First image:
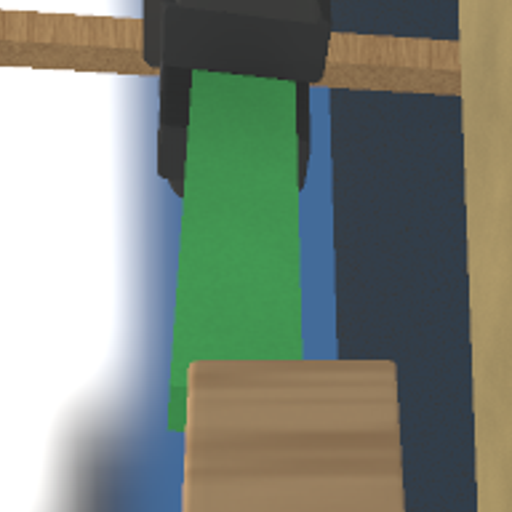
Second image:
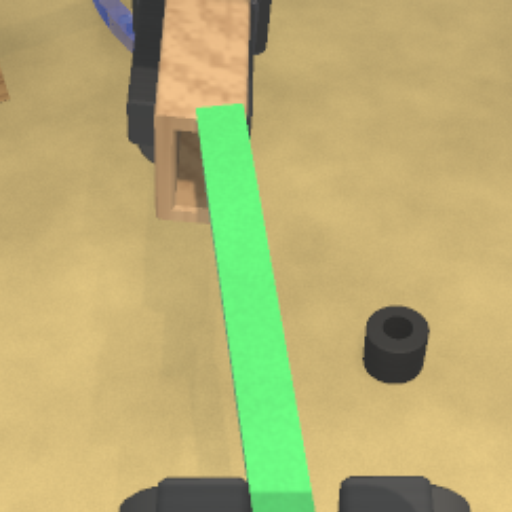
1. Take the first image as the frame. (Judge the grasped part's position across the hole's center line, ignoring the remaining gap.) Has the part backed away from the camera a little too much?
Yes
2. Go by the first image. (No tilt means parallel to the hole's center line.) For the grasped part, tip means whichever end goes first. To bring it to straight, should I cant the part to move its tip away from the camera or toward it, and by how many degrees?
Tip away from the camera, 8°
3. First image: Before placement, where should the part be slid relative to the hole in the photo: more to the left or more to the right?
It should be slid more to the right.
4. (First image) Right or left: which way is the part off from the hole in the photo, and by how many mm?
Left, 6.5 mm
